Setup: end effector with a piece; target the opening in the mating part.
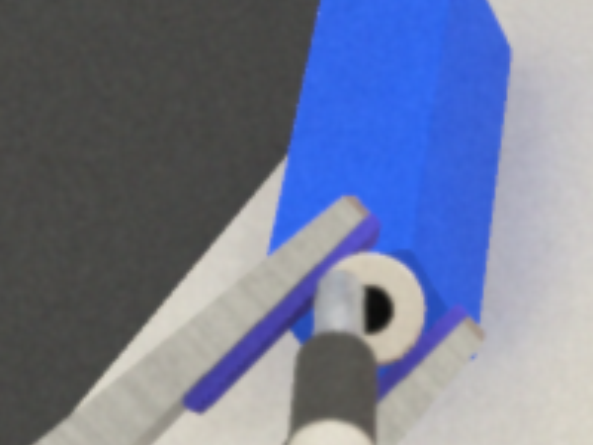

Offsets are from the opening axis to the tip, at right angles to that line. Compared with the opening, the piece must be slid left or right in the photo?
Right
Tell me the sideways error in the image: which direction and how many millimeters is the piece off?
Left, 3 mm
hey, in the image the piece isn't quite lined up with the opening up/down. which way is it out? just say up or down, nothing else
up
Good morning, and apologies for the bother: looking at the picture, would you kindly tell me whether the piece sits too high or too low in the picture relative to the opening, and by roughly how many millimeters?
Too high, by 2 mm
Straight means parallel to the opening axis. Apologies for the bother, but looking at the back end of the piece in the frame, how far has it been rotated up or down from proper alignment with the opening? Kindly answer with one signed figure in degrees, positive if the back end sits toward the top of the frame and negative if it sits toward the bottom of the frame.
-31.7°
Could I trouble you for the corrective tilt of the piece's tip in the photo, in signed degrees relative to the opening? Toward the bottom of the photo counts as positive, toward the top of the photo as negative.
+31.7°
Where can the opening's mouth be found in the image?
(369, 309)
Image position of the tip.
(340, 289)
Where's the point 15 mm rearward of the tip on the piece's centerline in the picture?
(336, 360)
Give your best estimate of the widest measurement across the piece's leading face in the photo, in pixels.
47
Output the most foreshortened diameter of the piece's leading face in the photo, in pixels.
42
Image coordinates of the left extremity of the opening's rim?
(344, 309)
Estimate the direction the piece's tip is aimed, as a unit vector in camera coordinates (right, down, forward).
[-0.01, -0.63, 0.77]
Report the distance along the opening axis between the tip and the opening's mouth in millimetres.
Hard to tell when looking along the axis: roughly 0 to 22 mm. A side view would help.
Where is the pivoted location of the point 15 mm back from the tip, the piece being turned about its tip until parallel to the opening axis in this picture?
(334, 282)
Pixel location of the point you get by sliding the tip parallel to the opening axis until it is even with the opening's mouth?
(343, 293)
